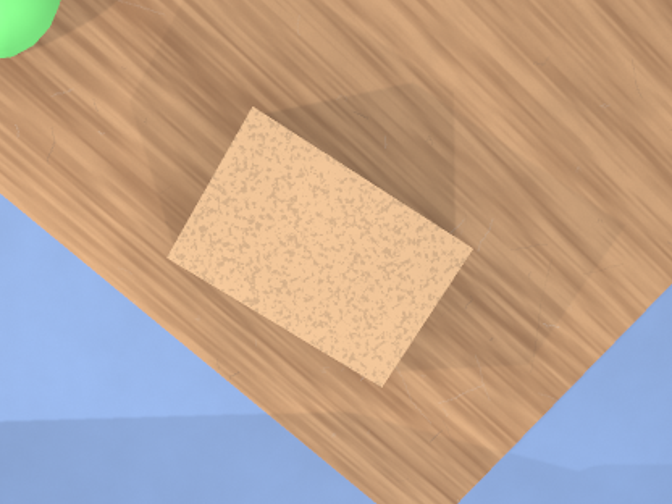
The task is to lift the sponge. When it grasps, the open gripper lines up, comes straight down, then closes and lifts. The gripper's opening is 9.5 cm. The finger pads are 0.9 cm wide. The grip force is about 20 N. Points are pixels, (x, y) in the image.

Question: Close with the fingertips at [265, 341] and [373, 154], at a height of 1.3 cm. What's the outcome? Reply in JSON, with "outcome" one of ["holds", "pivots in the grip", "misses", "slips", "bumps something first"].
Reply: {"outcome": "holds"}
